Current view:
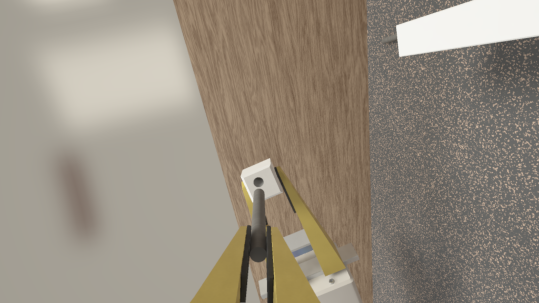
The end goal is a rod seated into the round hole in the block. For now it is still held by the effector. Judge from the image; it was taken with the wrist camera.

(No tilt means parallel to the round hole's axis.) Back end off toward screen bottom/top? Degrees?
Toward screen bottom, 4°

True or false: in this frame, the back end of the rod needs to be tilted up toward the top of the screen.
True

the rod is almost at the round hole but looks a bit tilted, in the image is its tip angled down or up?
its tip is angled up.

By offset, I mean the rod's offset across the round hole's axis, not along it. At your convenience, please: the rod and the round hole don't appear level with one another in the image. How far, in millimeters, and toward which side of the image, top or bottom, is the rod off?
Toward the bottom, 2.9 mm

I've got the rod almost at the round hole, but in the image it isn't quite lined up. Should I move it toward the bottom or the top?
top

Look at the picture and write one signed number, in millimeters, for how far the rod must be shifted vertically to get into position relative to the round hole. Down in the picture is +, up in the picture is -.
-2.9 mm
